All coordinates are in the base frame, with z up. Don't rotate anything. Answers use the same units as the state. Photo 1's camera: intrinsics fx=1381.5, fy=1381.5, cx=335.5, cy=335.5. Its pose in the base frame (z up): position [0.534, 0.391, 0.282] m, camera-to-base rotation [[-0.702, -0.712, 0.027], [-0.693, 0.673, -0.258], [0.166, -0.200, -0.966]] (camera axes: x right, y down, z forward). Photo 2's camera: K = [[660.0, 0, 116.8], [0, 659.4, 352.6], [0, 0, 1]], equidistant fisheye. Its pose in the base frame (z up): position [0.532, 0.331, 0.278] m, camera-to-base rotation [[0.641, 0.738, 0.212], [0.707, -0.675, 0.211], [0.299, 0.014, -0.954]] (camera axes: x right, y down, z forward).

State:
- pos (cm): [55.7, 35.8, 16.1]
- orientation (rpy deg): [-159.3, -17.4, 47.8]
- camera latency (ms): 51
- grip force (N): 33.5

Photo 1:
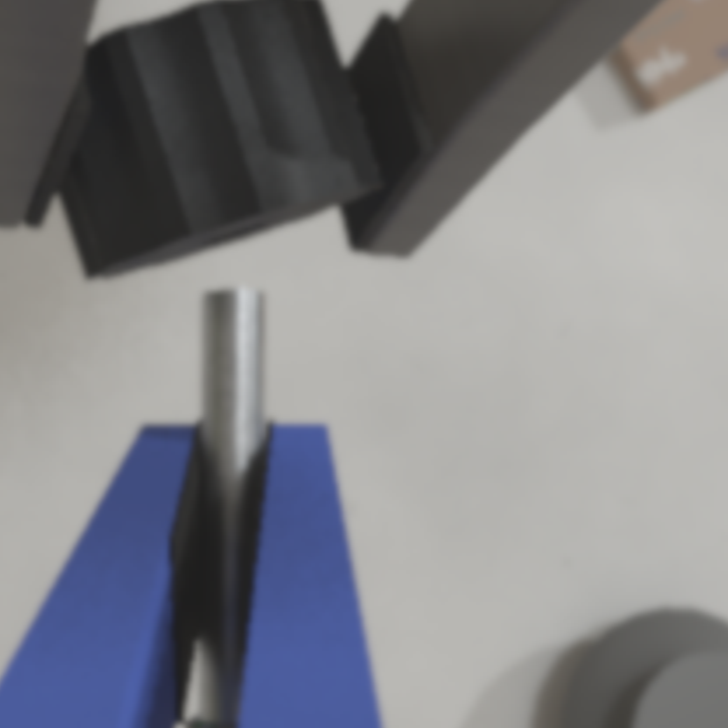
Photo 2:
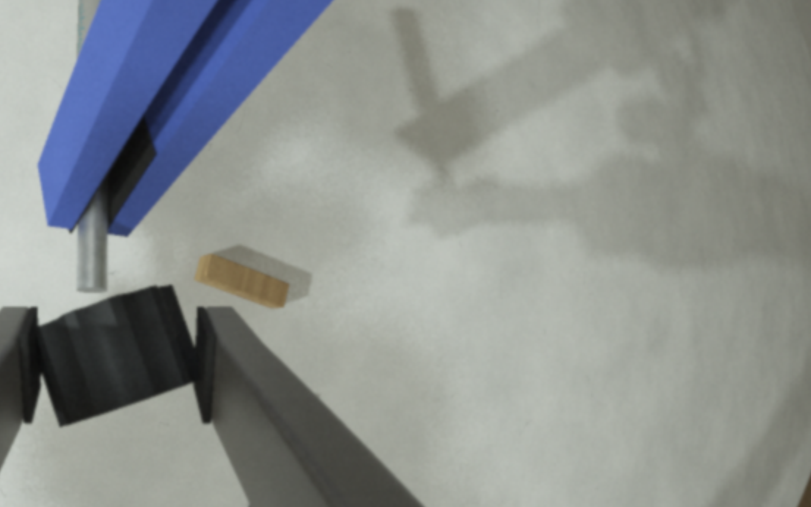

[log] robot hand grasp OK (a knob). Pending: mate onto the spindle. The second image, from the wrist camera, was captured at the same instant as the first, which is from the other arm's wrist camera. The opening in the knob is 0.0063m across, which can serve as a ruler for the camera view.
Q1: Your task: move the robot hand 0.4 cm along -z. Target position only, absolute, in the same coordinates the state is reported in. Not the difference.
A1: [55.7, 35.8, 15.7]
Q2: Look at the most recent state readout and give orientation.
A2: [-159.3, -17.4, 47.8]
